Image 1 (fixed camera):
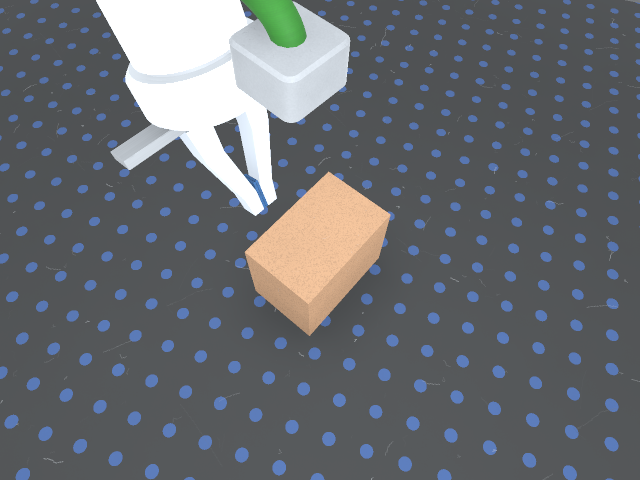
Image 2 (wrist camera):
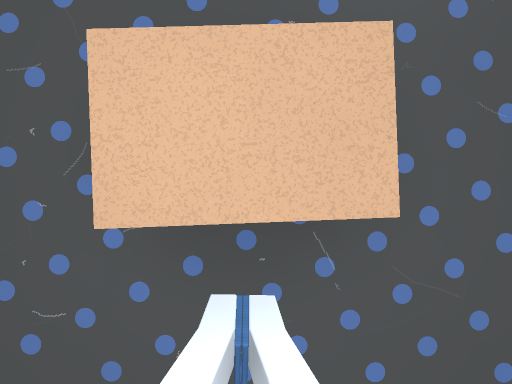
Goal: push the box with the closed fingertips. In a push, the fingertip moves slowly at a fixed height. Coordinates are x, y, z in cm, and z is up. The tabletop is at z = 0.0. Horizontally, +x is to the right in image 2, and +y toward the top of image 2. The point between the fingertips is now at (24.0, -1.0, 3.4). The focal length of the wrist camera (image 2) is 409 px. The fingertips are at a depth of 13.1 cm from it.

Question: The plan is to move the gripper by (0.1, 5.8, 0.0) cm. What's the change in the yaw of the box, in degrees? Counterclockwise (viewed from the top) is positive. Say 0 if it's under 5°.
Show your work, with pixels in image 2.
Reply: The push goes from (242, 312) to (245, 130).
In image 2, it goes mostly up.
The center of mass is at (244, 139).
The push's line passes through the center of mass.
Pushing up, through the center of mass, slides it with almost no turn.
Answer: 0

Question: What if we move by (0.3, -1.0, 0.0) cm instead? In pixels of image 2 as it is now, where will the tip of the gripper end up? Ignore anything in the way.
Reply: (252, 343)

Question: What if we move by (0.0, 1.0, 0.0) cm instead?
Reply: (242, 280)

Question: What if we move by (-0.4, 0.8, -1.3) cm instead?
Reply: (232, 279)

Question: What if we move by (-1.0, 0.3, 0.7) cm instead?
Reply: (210, 310)
